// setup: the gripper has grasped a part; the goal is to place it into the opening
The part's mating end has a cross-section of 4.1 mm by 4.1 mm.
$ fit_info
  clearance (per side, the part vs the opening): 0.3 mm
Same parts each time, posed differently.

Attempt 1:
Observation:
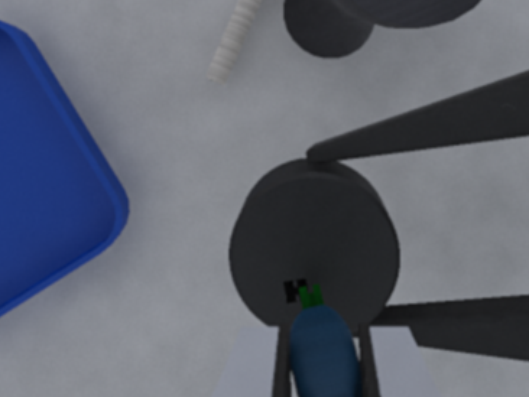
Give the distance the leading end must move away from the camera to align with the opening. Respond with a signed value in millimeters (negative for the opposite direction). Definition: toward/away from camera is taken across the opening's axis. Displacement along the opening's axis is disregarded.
1

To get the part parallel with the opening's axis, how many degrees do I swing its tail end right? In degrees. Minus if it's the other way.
-5.0

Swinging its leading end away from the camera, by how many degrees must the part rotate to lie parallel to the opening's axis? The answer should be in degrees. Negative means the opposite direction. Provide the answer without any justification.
-0.8

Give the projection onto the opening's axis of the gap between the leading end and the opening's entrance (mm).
3 mm

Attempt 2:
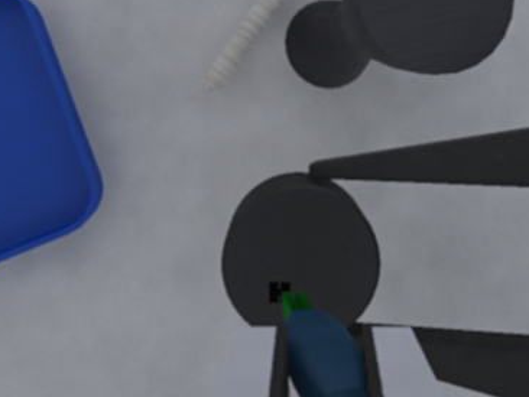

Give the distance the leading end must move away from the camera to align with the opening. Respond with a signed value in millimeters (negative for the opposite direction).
3

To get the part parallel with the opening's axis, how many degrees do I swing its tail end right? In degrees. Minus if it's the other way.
-9.9

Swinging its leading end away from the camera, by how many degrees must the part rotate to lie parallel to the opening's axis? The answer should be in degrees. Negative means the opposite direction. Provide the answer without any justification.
-0.2

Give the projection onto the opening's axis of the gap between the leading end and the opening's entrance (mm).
11 mm

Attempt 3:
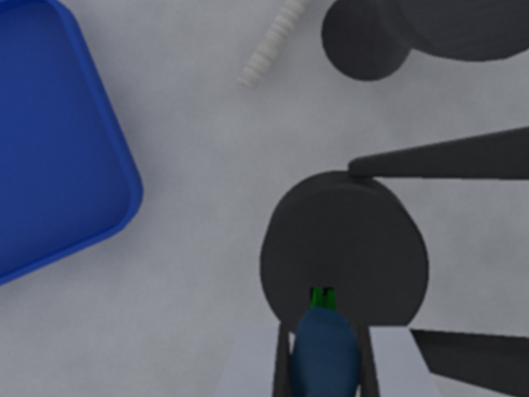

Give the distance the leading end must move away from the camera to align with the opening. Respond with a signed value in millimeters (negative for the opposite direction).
2

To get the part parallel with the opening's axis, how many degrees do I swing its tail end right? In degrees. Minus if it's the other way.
0.0

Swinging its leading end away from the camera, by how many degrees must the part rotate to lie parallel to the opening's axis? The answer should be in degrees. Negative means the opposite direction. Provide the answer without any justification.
0.0

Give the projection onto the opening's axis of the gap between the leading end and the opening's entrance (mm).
5 mm

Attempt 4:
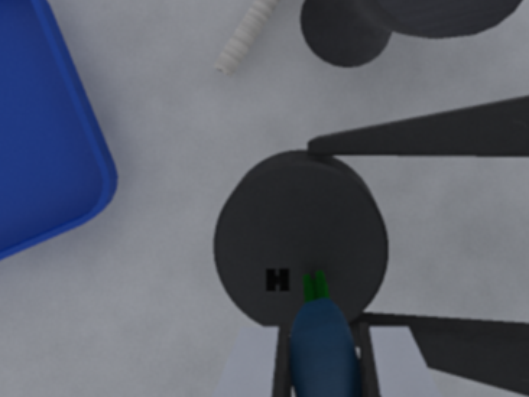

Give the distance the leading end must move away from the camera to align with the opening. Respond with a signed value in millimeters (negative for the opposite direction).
1

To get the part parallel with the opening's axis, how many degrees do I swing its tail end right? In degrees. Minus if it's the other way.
-4.6

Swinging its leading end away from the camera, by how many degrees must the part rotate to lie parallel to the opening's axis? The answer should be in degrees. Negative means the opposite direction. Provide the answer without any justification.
9.4

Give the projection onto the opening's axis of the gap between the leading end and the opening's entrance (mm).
1 mm

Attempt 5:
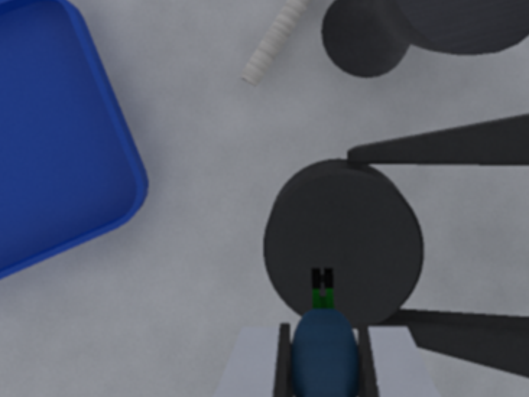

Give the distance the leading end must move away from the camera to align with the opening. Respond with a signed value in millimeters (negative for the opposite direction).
0

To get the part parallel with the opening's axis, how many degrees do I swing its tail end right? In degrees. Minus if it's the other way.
0.0

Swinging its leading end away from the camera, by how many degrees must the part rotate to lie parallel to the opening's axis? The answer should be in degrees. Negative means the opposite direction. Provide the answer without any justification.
0.0

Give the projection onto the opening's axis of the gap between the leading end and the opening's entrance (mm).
11 mm

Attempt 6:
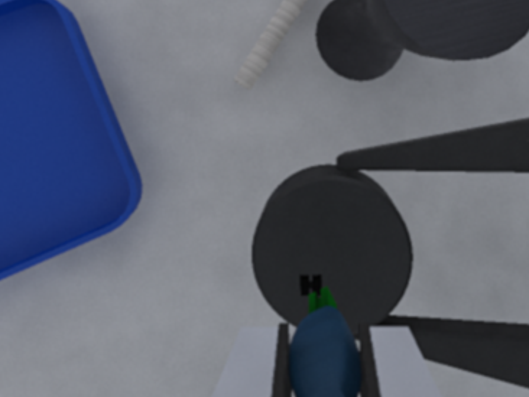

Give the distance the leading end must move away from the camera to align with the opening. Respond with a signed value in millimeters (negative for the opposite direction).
1

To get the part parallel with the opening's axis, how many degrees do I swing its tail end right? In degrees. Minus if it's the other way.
0.0

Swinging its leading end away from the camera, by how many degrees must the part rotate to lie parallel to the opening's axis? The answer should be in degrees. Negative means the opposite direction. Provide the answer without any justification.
-0.1

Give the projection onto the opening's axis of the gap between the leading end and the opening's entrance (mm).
10 mm

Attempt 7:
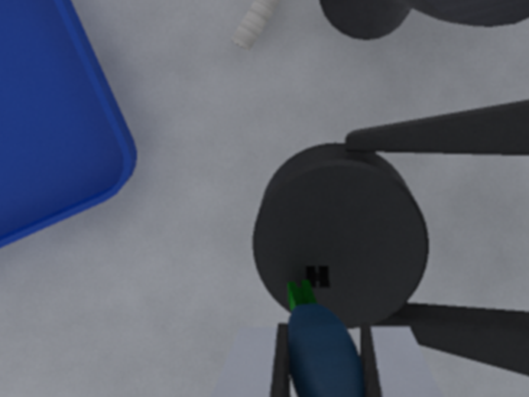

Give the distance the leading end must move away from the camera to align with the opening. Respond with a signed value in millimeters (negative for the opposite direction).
-2

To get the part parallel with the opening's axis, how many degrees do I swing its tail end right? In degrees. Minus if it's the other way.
-11.7

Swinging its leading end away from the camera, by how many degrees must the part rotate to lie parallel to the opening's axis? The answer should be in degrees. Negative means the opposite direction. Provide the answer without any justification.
-0.9

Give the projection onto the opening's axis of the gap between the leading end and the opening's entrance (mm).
2 mm

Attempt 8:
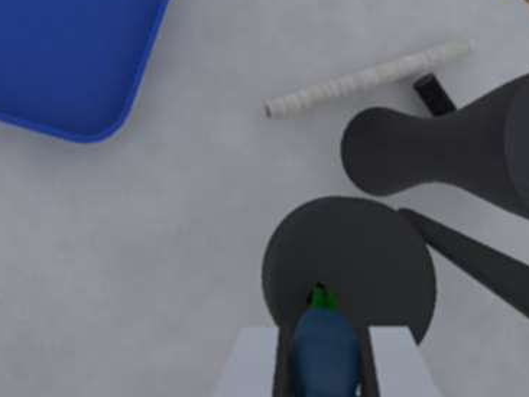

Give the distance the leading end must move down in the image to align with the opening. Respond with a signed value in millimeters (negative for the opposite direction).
0

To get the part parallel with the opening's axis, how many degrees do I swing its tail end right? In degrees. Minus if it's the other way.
12.1

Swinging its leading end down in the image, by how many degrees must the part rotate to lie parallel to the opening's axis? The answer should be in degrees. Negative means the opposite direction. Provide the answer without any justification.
11.4

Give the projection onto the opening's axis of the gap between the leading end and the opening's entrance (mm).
1 mm
